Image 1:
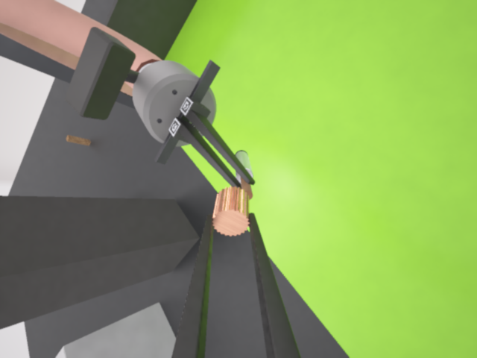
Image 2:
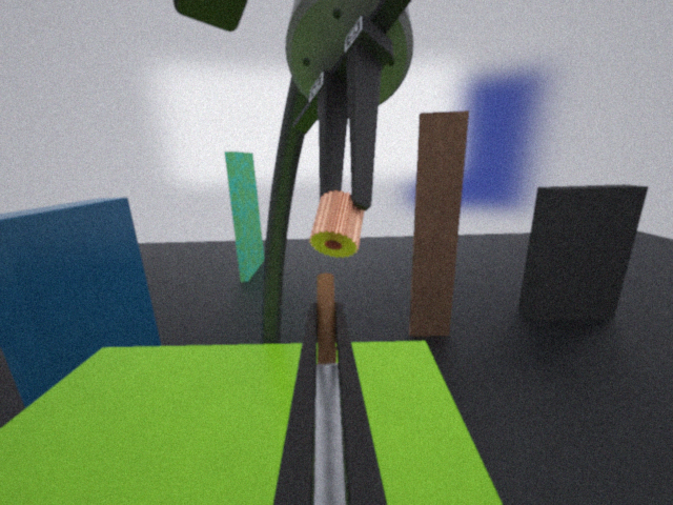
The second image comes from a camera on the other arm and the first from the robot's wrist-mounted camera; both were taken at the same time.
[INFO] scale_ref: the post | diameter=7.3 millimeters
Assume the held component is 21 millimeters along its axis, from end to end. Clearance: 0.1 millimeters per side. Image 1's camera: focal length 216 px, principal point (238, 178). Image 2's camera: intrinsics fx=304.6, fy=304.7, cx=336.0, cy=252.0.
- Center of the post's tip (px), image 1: (247, 195)
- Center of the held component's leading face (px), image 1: (232, 199)
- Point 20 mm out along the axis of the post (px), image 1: (250, 210)
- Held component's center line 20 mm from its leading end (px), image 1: (230, 222)
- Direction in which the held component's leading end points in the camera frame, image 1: [0.04, -0.56, 0.83]
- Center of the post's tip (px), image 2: (325, 276)
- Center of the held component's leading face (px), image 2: (333, 245)
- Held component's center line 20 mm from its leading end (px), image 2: (341, 207)
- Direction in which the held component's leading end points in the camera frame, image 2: [-0.18, 0.85, -0.49]
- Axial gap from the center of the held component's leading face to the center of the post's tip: 10.0 mm
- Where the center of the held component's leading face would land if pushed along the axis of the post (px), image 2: (334, 267)
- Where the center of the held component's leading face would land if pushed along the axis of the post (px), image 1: (232, 192)
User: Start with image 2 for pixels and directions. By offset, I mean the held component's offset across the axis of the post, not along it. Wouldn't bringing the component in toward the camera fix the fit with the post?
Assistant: No
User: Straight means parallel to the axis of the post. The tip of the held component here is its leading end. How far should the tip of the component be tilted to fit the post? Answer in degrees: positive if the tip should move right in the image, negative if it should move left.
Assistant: +12°
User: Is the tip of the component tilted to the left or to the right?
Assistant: The tip is tilted to the left.
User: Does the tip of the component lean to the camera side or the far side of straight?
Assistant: It leans to the camera side, by 4°.
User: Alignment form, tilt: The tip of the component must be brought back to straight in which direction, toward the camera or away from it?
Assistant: The tip must be brought back 4° away from the camera.
